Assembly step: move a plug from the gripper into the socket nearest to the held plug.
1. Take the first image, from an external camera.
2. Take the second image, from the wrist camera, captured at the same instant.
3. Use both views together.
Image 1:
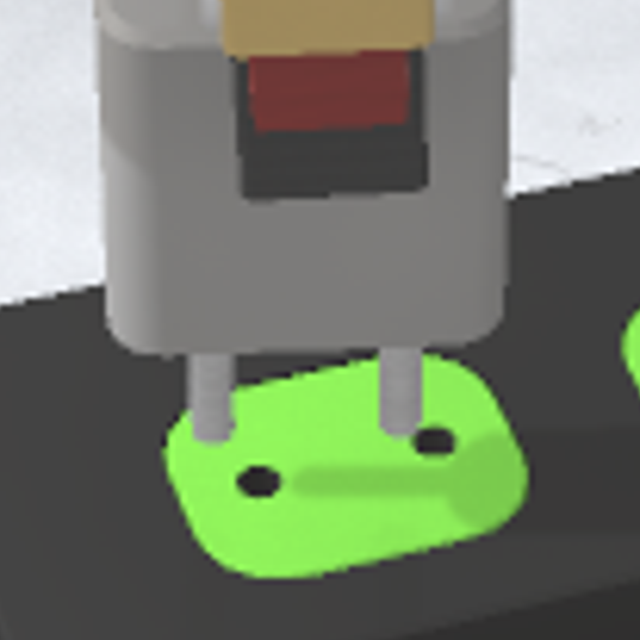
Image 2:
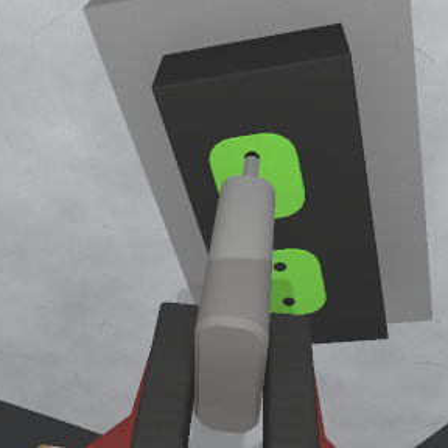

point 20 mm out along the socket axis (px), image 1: (347, 320)
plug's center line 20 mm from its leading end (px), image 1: (305, 292)
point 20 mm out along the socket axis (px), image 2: (257, 225)
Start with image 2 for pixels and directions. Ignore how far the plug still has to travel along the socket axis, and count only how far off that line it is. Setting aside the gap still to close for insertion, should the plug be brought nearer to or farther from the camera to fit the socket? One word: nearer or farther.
farther
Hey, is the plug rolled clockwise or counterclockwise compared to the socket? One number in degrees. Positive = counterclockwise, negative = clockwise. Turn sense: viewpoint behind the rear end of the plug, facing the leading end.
-15
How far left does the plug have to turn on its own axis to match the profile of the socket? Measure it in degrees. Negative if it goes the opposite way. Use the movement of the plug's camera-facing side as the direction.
15
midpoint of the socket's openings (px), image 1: (347, 461)
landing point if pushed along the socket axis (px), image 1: (306, 480)
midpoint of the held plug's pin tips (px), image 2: (250, 184)
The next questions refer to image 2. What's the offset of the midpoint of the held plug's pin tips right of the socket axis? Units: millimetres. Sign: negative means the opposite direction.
-2.4
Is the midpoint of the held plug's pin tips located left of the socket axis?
yes
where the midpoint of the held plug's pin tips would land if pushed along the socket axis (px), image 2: (250, 169)
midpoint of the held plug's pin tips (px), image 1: (306, 429)
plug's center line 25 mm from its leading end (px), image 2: (243, 246)
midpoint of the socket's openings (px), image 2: (257, 180)
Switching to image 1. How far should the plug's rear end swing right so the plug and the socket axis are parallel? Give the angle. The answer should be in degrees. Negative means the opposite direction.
0
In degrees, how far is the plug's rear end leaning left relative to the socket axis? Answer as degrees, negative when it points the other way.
0
